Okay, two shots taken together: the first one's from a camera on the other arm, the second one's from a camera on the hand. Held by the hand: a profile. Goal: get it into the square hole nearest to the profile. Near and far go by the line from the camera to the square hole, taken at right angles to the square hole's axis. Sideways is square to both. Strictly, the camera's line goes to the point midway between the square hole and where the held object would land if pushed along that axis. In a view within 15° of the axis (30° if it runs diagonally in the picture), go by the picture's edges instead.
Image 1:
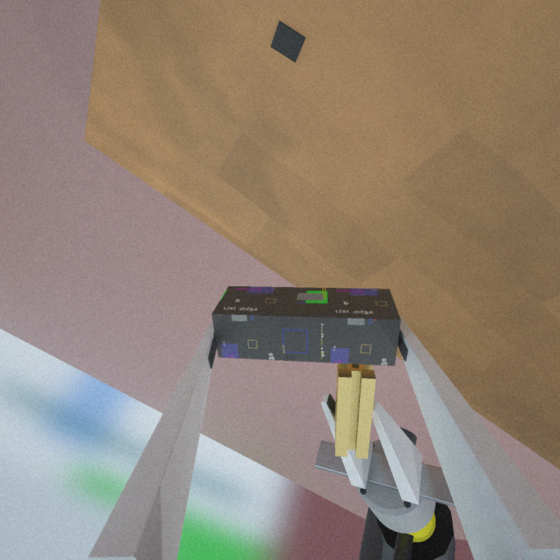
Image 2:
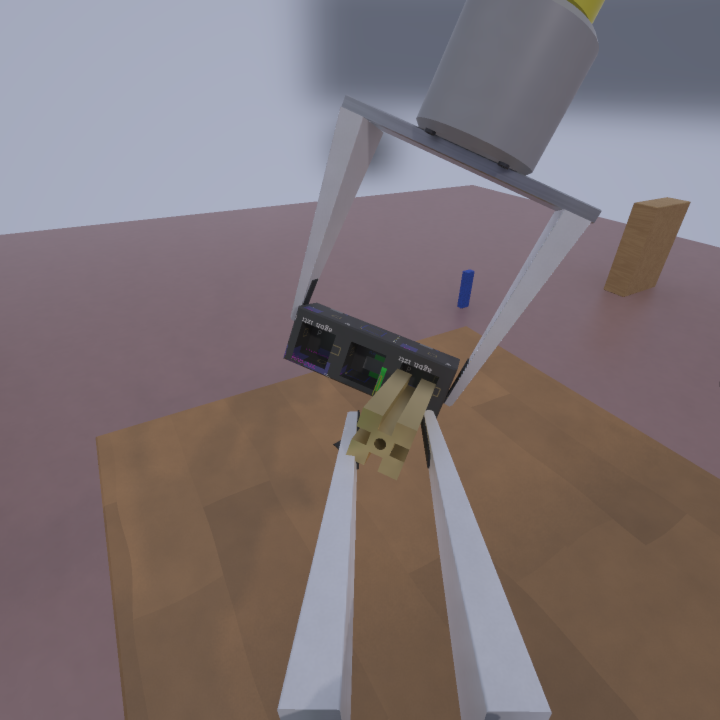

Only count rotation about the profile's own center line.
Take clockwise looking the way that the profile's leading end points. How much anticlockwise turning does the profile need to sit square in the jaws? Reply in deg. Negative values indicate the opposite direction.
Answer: 21

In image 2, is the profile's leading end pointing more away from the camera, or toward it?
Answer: Away

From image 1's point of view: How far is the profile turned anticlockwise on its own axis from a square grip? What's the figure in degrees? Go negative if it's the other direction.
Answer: 21

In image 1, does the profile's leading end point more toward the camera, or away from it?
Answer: Toward
